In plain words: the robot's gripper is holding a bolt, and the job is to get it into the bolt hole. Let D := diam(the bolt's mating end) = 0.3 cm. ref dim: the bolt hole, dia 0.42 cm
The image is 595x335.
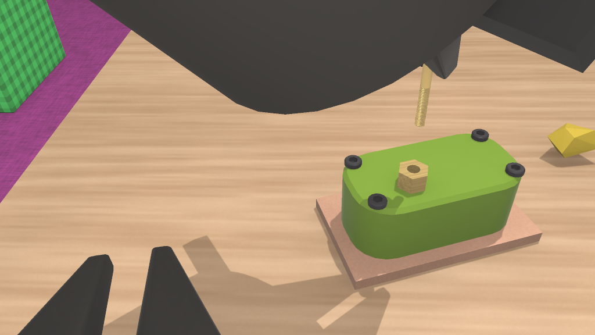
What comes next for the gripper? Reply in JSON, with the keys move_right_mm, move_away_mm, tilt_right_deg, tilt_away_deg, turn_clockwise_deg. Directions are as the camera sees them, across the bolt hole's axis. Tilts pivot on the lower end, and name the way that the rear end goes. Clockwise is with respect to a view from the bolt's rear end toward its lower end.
{"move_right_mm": 0.2, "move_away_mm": 0.2, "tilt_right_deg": 0, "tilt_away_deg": 0, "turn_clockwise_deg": 0}
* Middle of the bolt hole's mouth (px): (413, 169)
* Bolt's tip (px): (419, 124)
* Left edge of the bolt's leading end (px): (414, 123)
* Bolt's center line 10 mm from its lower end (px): (423, 95)
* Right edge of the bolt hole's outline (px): (420, 170)
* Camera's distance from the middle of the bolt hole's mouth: 16.2 cm
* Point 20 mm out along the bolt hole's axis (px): (421, 116)
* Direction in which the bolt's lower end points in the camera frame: [0.03, 0.78, 0.63]
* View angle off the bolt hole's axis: 52 deg
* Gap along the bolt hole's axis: 17.3 mm
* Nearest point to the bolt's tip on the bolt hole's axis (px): (420, 124)
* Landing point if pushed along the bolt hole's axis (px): (412, 169)
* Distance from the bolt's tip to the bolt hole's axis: 0.3 mm
